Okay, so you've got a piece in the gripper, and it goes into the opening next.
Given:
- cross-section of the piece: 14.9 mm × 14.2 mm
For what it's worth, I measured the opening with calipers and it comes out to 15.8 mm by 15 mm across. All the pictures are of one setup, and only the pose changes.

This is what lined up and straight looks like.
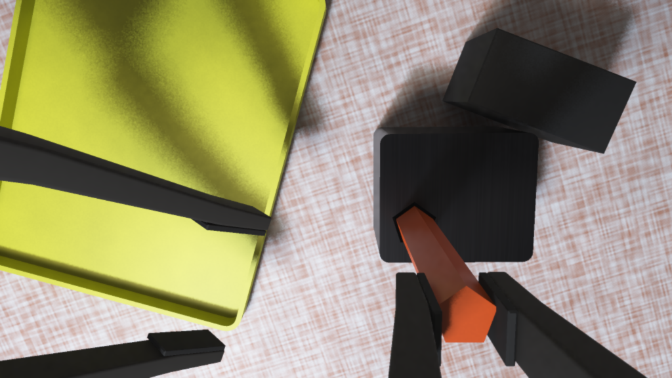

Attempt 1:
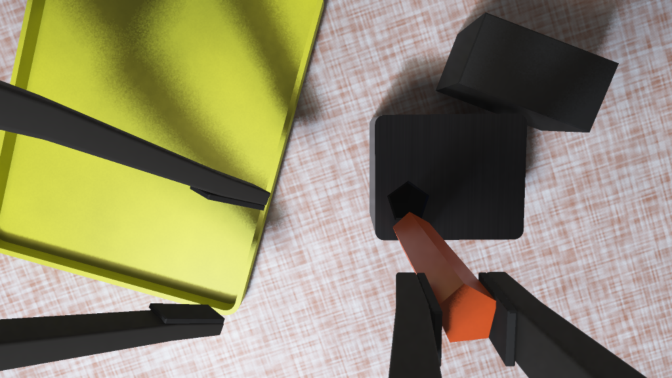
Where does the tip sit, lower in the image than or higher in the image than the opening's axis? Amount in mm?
lower, 10 mm
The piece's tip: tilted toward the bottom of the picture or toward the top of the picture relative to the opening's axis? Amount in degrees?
up, 1°
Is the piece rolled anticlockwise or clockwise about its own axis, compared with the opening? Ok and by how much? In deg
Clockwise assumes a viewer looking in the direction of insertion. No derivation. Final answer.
anticlockwise, 6°
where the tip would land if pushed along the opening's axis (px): [408, 226]
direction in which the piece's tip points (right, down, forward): [0.00, -0.14, 0.99]
